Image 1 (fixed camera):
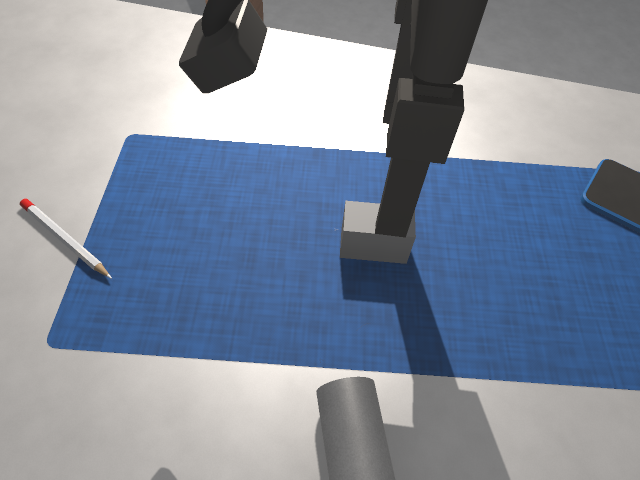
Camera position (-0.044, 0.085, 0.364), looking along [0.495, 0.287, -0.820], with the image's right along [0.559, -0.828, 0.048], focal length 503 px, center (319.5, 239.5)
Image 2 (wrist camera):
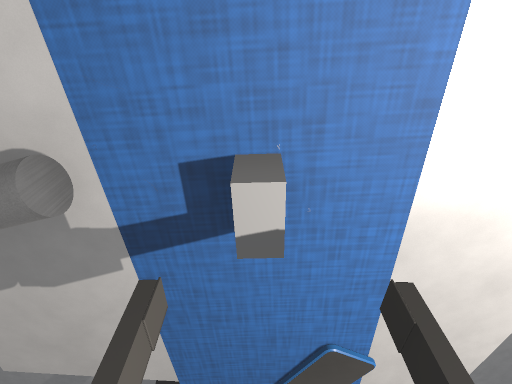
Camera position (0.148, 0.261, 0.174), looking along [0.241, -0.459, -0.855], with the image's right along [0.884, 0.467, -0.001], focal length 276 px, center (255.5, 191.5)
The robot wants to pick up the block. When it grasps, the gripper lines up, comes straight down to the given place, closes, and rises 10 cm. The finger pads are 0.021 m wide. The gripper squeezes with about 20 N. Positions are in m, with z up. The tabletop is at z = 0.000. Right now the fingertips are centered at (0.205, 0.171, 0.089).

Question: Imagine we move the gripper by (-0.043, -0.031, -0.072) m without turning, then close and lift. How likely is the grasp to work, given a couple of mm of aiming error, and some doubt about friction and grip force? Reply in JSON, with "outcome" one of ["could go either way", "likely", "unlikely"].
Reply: {"outcome": "unlikely"}

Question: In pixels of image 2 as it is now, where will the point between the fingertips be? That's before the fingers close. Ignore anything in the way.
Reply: (193, 215)
